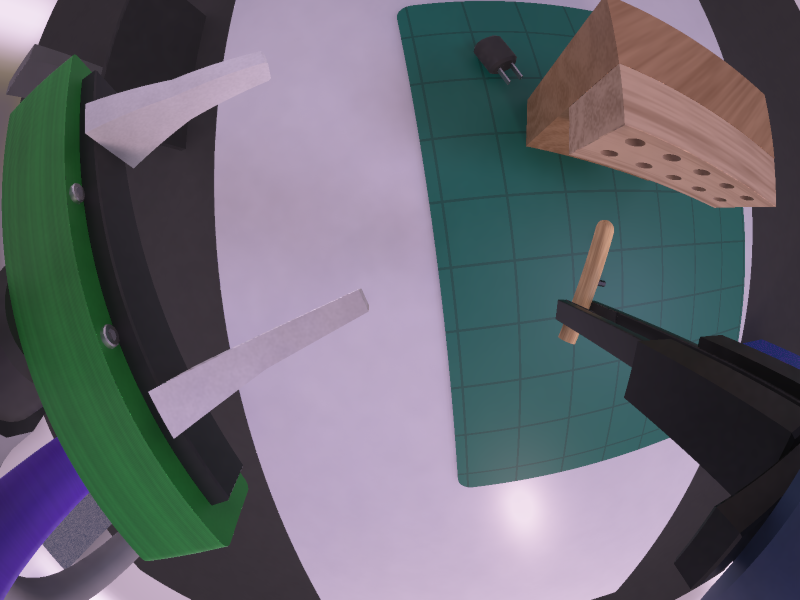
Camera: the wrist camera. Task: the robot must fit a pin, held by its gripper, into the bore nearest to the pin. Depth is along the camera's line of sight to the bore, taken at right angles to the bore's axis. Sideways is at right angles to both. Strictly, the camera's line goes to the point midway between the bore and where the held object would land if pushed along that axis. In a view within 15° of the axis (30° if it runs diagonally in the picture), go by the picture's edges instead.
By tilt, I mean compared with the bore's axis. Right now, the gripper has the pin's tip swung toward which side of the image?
Right
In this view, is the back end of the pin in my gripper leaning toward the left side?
Yes
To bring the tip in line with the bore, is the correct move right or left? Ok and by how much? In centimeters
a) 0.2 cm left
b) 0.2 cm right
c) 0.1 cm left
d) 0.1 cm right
c
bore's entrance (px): (609, 153)
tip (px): (607, 220)
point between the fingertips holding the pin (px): (575, 309)
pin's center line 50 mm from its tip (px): (575, 318)
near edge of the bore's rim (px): (609, 150)
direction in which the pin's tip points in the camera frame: [0.29, -0.93, -0.22]
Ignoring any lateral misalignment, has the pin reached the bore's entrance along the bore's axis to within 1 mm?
no
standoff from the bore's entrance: 3.5 cm
